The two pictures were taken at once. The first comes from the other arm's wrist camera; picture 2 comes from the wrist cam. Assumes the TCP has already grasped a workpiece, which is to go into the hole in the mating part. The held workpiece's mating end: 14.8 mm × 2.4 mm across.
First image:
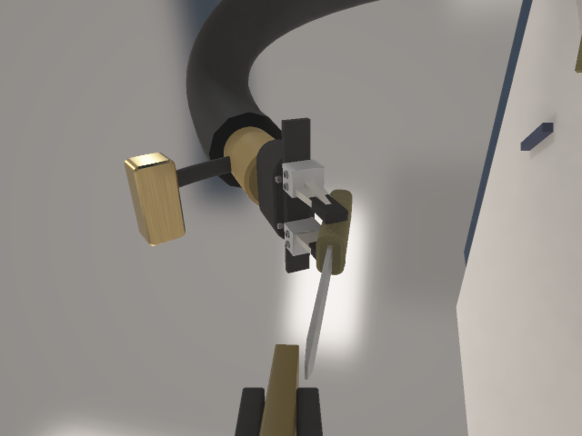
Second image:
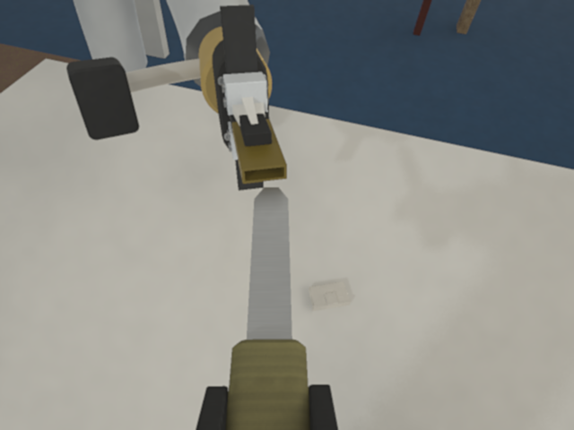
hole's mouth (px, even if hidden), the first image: [287, 370]
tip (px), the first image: [306, 372]
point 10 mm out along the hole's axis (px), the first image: [289, 352]
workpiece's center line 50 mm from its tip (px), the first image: [324, 285]
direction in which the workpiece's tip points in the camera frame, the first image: [-0.20, 0.45, -0.87]
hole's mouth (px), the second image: [264, 174]
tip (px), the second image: [271, 188]
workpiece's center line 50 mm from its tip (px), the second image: [270, 283]
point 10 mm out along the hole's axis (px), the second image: [268, 187]
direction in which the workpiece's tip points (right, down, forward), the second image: [-0.02, -0.75, 0.67]
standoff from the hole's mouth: 2.5 mm
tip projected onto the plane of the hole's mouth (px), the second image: [270, 184]
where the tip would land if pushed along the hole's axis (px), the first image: [306, 377]
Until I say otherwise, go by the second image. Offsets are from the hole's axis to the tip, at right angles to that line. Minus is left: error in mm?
1.1 mm
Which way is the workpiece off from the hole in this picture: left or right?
right
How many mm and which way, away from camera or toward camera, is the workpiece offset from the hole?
6.6 mm away from the camera.
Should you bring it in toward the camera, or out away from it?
In toward the camera
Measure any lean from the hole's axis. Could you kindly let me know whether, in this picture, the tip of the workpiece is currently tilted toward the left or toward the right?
The tip is tilted toward the right.
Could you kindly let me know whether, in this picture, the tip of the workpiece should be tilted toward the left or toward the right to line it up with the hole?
The tip should be tilted toward the left.
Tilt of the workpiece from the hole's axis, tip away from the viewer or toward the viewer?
toward
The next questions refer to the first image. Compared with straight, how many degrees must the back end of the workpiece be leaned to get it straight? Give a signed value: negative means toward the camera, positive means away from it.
+11.0°
